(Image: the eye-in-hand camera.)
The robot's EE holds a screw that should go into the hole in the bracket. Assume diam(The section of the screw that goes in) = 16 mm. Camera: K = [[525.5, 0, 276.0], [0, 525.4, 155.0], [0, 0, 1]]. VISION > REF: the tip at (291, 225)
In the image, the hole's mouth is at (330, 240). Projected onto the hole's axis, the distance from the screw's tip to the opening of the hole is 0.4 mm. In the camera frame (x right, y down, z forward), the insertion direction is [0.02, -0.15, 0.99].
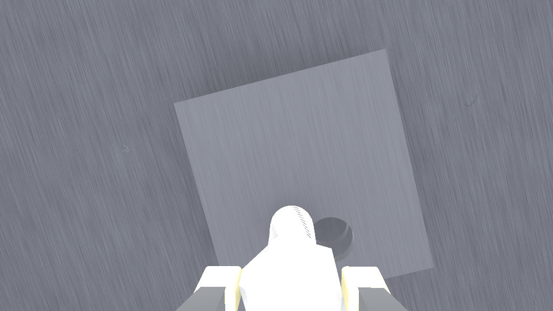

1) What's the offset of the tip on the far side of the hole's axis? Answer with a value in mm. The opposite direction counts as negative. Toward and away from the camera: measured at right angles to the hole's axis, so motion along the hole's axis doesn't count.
-8
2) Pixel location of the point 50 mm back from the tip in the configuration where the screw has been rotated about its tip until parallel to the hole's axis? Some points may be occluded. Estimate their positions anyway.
(292, 276)
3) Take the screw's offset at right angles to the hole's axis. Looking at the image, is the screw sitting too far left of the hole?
Yes
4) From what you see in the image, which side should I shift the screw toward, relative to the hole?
The right
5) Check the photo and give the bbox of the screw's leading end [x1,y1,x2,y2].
[272, 206, 311, 244]
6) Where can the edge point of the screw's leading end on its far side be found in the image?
(294, 244)
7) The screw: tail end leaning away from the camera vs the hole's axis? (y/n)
yes
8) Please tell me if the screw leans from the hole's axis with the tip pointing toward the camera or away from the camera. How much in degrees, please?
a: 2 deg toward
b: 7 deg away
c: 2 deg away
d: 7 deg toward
a
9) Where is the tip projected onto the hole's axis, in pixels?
(330, 240)
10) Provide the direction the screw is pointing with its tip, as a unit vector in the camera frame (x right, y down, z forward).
[0.02, -0.18, 0.98]
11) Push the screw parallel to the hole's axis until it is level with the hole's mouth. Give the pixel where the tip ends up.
(291, 225)
